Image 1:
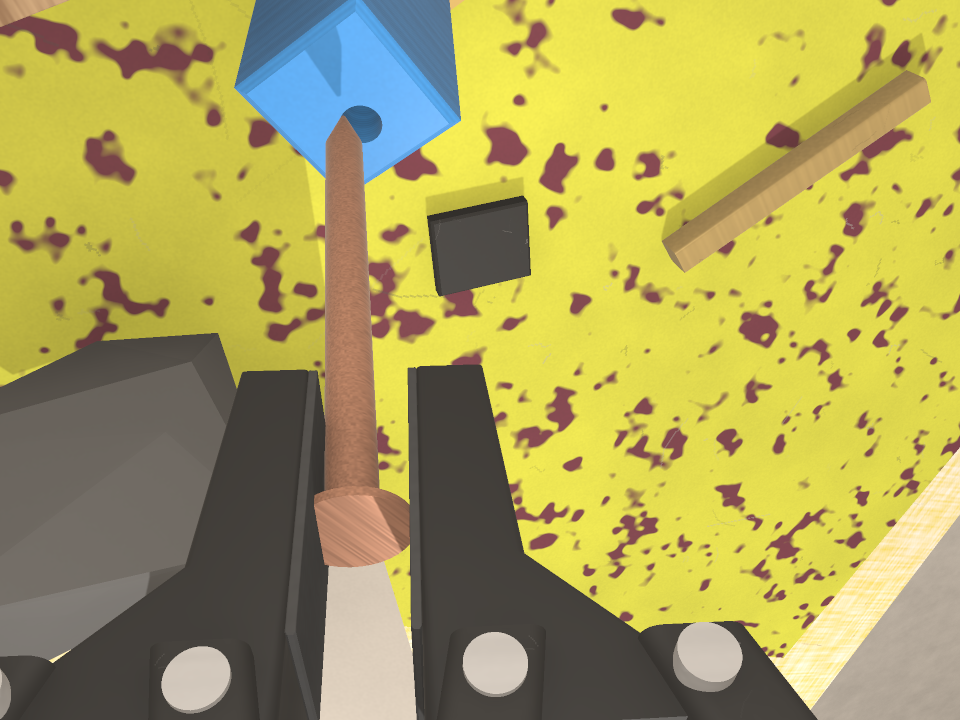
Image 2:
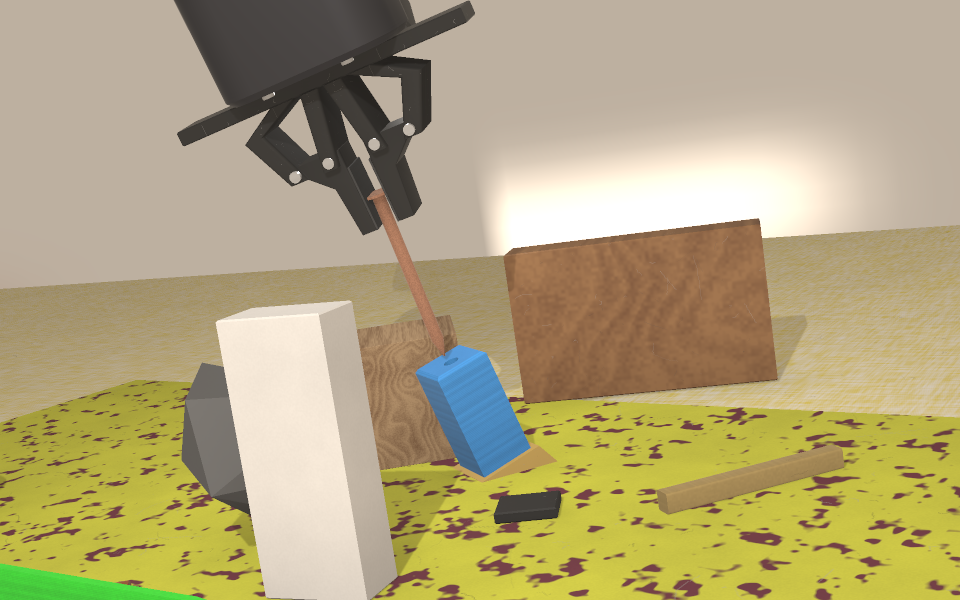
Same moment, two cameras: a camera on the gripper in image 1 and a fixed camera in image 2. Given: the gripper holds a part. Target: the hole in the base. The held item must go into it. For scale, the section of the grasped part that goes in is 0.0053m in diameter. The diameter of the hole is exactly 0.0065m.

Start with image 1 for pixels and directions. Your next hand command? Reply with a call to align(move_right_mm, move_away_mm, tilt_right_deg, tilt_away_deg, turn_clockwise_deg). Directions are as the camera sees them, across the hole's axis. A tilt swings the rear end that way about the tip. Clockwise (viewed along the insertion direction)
align(2.7, 2.4, -3, 0, 0)
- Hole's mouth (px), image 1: (361, 124)
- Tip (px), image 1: (343, 117)
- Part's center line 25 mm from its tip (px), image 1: (345, 217)
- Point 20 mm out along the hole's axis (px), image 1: (357, 200)
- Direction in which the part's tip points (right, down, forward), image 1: [-0.12, -0.71, 0.70]
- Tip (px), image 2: (444, 355)
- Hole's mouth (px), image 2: (451, 361)
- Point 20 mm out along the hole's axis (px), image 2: (430, 319)
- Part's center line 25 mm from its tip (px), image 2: (422, 301)
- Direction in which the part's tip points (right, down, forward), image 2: [0.36, 0.89, 0.28]
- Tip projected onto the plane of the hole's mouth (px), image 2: (447, 360)
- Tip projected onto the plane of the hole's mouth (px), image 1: (343, 109)
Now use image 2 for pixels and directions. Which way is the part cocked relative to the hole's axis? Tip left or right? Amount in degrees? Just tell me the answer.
3 deg left
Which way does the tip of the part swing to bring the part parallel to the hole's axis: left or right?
Right
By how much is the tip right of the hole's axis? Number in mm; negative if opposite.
-1.4
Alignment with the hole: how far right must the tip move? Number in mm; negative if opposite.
1.4
